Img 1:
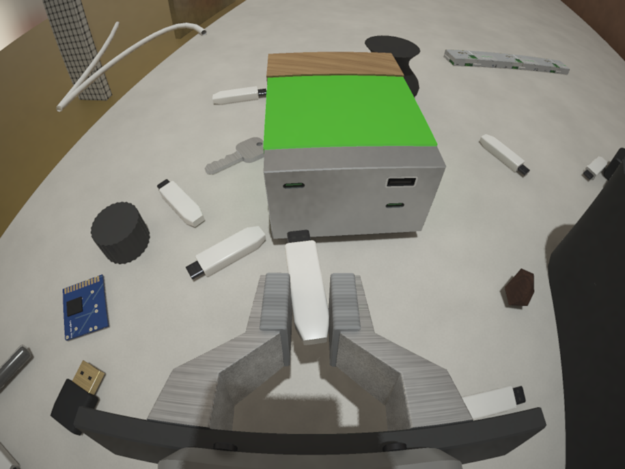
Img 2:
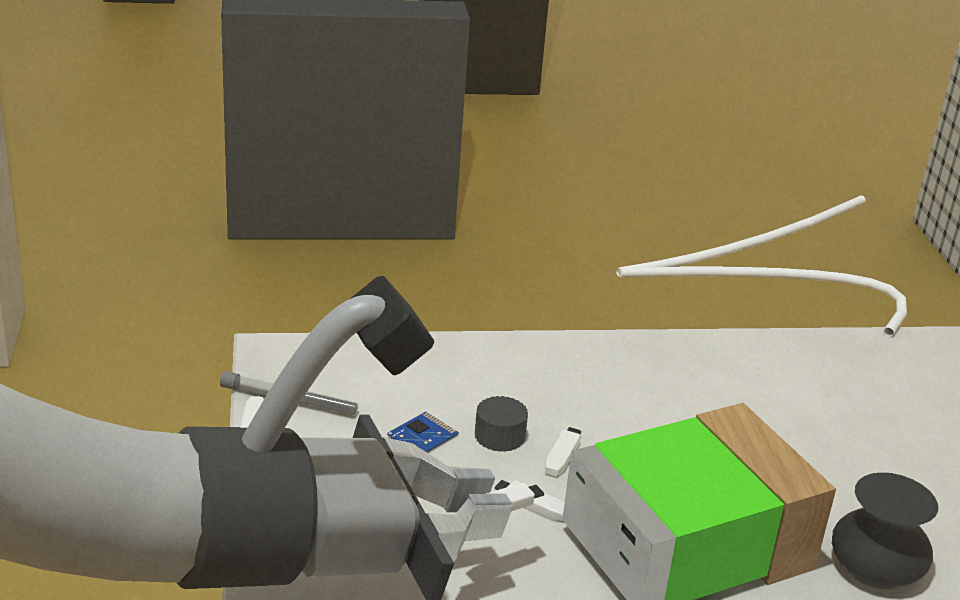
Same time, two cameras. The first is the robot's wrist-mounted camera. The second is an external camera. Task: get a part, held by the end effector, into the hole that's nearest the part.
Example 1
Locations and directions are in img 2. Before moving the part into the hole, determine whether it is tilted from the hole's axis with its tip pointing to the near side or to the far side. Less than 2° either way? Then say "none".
far side

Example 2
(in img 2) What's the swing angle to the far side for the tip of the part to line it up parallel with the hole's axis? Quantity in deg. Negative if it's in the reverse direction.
-5

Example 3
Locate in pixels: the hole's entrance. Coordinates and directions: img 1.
(293, 185)

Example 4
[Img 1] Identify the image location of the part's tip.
(297, 232)

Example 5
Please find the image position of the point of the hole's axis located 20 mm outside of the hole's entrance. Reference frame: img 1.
(295, 224)

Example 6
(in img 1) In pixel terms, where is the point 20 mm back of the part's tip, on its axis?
(305, 278)

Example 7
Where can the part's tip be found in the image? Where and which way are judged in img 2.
(540, 490)

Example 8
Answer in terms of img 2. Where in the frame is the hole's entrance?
(580, 477)

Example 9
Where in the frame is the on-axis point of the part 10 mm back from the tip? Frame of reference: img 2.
(523, 495)

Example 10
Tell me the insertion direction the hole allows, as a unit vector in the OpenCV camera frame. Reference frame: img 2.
[0.89, -0.18, 0.42]

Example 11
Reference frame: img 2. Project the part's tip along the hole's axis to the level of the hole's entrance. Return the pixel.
(581, 478)

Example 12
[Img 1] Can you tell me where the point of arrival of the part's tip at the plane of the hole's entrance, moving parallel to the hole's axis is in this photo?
(295, 185)
